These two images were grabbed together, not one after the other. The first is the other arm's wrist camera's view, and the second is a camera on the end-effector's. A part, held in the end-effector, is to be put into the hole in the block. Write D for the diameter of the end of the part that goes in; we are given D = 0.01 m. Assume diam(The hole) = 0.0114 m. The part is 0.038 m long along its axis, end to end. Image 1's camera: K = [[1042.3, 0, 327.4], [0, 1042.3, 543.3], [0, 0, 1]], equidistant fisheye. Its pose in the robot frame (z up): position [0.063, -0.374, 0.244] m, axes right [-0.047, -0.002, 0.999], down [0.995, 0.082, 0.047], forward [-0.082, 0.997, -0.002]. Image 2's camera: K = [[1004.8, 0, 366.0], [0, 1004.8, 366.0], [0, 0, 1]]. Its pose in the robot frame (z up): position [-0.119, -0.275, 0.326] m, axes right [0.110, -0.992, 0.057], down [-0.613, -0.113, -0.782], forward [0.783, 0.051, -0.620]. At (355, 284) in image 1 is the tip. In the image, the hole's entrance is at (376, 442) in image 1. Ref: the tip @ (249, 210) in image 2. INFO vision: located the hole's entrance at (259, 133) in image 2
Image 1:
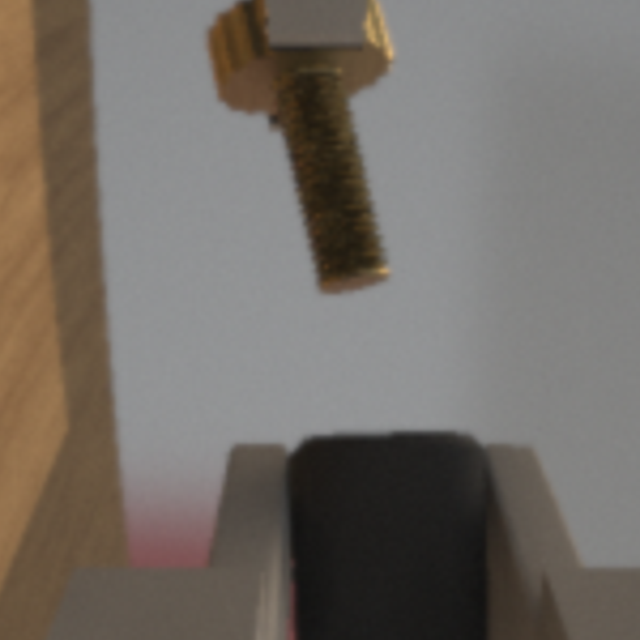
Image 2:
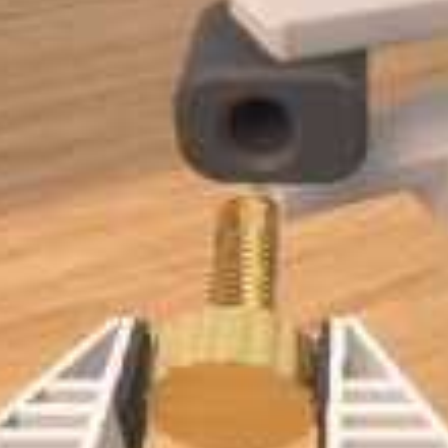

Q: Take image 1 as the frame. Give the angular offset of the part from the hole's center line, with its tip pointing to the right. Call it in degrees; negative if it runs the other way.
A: +11
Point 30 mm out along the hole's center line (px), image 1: (368, 213)
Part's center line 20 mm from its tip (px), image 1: (321, 141)
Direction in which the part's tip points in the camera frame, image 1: [0.22, 0.98, 0.05]
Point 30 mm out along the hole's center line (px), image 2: (243, 235)
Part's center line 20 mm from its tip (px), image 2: (241, 308)
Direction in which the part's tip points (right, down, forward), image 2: [-0.01, -0.81, 0.59]
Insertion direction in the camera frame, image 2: [0.00, -0.68, 0.73]
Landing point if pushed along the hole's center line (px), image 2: (259, 144)
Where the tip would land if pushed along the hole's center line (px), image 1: (360, 442)

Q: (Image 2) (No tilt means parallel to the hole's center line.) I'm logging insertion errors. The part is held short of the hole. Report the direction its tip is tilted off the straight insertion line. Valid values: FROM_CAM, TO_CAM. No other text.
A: TO_CAM

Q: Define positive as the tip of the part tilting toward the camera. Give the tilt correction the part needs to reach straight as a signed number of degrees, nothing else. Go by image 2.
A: -11
